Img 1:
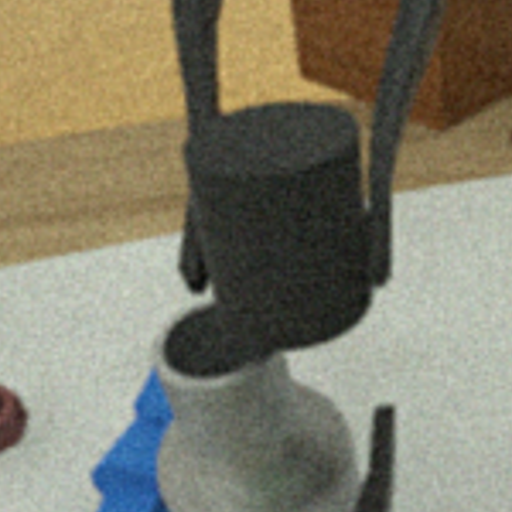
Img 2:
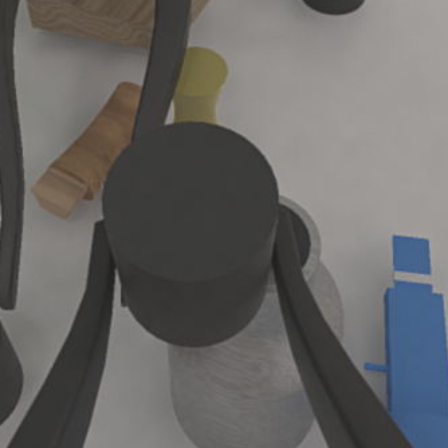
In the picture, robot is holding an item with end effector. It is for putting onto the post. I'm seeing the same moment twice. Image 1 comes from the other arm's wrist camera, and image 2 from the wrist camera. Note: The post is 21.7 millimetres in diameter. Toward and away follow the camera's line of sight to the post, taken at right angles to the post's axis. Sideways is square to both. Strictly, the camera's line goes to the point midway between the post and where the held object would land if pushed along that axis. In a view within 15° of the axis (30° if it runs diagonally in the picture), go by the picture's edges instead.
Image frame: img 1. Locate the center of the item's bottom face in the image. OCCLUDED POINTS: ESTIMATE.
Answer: (294, 301)
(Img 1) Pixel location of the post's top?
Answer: (213, 339)
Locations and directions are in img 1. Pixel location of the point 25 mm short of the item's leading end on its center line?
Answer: (274, 164)
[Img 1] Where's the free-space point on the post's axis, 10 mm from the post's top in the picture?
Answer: (199, 292)
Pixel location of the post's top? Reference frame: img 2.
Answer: (262, 240)
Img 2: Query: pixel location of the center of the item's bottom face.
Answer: (194, 273)
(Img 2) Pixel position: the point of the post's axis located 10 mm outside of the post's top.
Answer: (266, 212)
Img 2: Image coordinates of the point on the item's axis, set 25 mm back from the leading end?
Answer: (191, 210)
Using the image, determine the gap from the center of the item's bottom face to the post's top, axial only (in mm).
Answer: 1 mm
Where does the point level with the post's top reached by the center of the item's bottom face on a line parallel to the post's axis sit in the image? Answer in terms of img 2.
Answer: (194, 277)
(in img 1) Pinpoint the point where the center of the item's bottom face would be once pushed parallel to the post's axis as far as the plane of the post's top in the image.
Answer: (296, 307)
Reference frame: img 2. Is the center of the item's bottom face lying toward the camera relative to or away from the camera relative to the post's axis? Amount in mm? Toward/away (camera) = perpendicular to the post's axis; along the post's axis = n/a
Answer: Toward, 8 mm
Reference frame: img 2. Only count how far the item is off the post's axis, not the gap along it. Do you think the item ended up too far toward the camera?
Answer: Yes
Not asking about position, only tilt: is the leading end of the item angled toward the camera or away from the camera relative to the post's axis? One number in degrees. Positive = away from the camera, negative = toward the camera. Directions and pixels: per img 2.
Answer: 4.6
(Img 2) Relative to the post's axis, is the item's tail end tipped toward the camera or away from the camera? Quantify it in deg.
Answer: Toward, 4.6 degrees
